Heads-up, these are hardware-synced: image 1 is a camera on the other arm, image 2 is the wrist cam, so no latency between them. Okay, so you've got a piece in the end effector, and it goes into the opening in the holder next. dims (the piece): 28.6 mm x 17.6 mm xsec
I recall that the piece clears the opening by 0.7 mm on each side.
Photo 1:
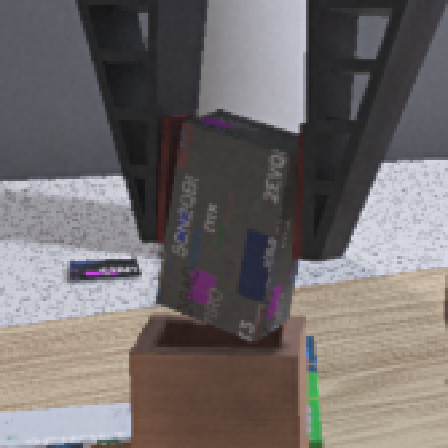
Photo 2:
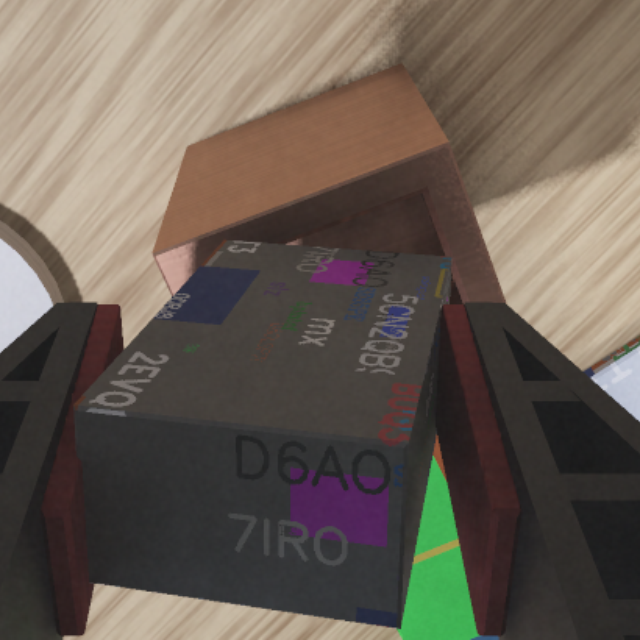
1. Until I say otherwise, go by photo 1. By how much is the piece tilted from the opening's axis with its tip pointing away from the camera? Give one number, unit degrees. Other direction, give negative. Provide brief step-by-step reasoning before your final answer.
If it were straight, the piece would be seen about 72° from end-on
It's seen about 65° from end-on
Its tail end leans 72 - 65 = 7° toward the camera, so its tip points away from the camera
=> 7
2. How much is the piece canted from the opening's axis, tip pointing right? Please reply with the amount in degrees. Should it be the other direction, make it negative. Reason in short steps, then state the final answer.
Tip at [221, 312]
30 mm back along its center line: [241, 200]
If it were straight, that would be at [218, 194]
The difference has a component of 22.0 px right
At about 4.11 px/mm, that's 22.0 / 4.11 = 5.4 mm
Its tail end leans asin(5.4 / 30) = 10° that way, so its tip points left
=> -10
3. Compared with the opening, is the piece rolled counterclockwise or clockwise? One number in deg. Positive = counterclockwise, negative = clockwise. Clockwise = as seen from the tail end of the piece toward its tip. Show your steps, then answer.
Across its tip, its midline runs from [173, 292] to [272, 331]
Matched to the opening, that would run from [165, 300] to [278, 323]
So it's rolled about 22° clockwise
=> -22
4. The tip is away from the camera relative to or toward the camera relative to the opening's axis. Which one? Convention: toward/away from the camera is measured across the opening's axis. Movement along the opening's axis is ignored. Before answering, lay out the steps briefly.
Photo 1: tip at [221, 312], opening at [220, 332]
Photo 2: tip at [334, 313], opening at [338, 299]
Let g be the gap along the axis, d the offset away from photo 1's camera, and s the offset to the right in photo 1
s ≈ 0.5 mm
In photo 1 it looks 5.1 mm out along the axis: 0.95 g + 0.32 d = 5.1
In photo 2 it looks 1.7 mm out along the axis: 0.39 g + 0.86 d + 0.33 s = 1.7
Solving: g = 5.6 mm, d = -0.8 mm
=> toward
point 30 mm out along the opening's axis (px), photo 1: [217, 216]
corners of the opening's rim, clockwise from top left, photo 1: [167, 319], [283, 321], [277, 346], [154, 344]
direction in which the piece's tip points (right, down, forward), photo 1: [-0.16, 0.95, 0.26]
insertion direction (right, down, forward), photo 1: [0.03, 0.99, 0.13]
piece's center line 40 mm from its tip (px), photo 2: [257, 471]
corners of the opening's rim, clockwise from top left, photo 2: [205, 276], [423, 195], [470, 322], [259, 397]
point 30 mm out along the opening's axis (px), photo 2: [353, 411]
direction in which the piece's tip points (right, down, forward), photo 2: [0.22, -0.28, 0.93]
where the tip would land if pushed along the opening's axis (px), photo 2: [332, 295]
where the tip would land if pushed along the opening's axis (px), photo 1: [222, 334]
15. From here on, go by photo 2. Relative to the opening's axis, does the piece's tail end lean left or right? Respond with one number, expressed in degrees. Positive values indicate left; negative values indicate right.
13
